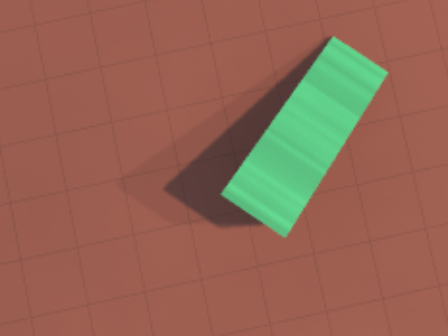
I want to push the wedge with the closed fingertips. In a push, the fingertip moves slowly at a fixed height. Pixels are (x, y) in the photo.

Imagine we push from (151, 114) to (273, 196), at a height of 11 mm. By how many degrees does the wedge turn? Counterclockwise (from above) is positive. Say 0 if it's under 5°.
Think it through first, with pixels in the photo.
In the photo, it goes mostly right.
The center of mass is at (296, 151).
The push's line passes below the center of mass.
Pushing right, below the center of mass, turns it counterclockwise.
Answer: 51
